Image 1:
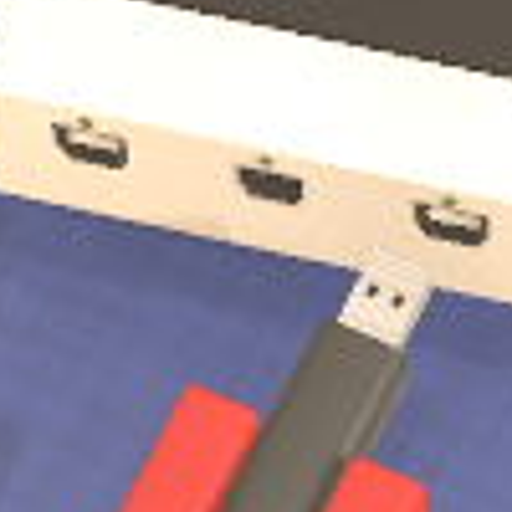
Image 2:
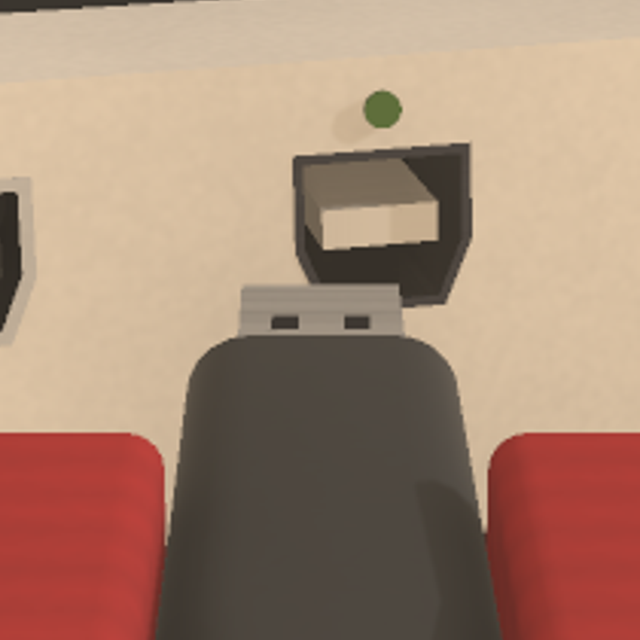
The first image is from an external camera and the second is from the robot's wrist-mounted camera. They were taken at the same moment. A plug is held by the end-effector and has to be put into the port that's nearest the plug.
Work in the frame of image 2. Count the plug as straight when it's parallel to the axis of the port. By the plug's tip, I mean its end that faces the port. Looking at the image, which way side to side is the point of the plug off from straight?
Right
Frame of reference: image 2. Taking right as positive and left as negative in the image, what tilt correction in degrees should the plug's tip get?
-11.0°
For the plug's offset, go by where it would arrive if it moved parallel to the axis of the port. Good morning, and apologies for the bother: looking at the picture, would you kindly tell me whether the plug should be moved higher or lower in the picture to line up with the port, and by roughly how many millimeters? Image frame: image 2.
Higher, by 4 mm
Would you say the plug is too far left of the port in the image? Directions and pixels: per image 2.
Yes
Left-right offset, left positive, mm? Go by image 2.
5 mm
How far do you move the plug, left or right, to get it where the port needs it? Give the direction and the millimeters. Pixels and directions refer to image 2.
5 mm right
